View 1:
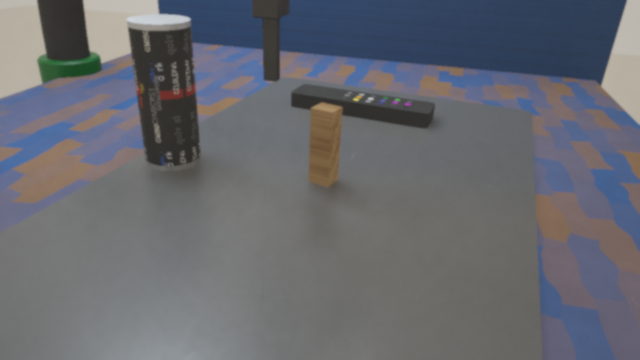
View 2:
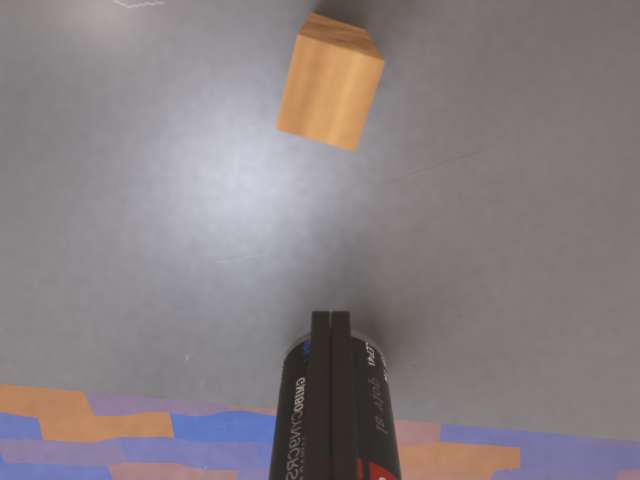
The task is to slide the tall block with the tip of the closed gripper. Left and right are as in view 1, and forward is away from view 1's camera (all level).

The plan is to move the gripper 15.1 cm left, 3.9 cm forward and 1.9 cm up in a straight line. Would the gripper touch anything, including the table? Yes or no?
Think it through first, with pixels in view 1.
Path of the gripper's tip: (271, 80) to (111, 42)
Height above the table: 9.0 cm to 11.0 cm
After 6.9 cm, a finger hits the can at (186, 21).
Answer: Yes
